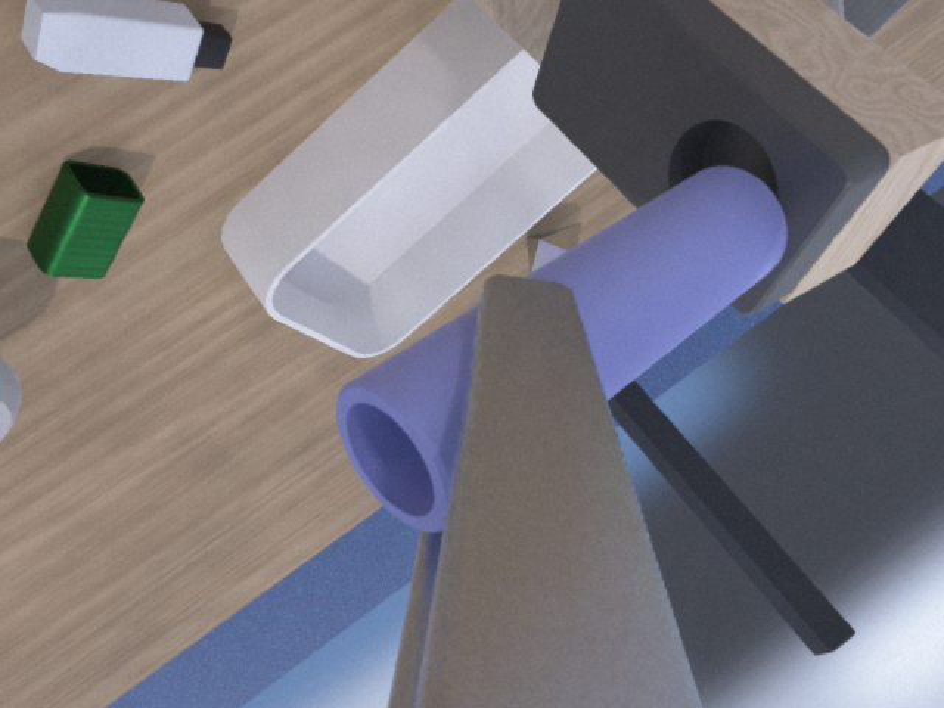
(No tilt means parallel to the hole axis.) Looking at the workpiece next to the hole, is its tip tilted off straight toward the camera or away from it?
Its tip is tilted off away from the camera.

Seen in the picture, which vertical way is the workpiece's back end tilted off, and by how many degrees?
Down, 6°

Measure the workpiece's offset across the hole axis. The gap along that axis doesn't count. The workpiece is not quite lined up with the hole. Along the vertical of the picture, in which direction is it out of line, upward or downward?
Downward

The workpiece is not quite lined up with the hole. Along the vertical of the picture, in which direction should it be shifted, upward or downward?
Upward

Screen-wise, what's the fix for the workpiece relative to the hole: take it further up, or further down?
Take it further up on the screen.
